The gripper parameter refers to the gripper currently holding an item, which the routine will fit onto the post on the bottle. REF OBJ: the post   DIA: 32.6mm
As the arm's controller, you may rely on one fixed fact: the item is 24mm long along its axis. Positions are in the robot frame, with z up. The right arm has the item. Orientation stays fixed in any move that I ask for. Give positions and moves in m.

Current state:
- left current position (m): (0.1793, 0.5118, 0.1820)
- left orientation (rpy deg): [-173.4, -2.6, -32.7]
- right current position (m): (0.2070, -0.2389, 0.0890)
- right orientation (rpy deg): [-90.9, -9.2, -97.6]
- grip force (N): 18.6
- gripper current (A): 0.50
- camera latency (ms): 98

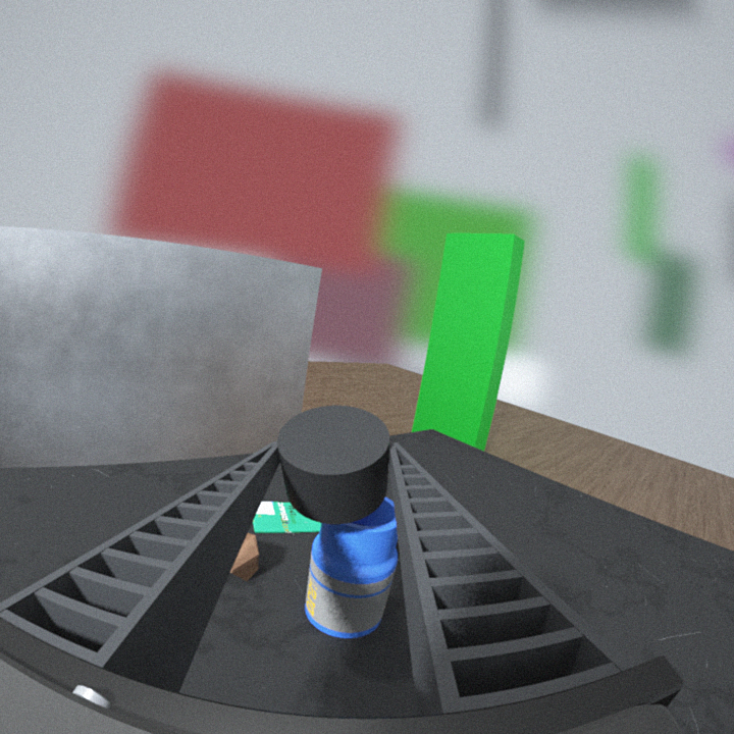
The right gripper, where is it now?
(0.2070, -0.2389, 0.0890)
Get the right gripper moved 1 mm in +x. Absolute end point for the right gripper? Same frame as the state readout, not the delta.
(0.2080, -0.2389, 0.0890)
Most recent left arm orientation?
[-173.4, -2.6, -32.7]
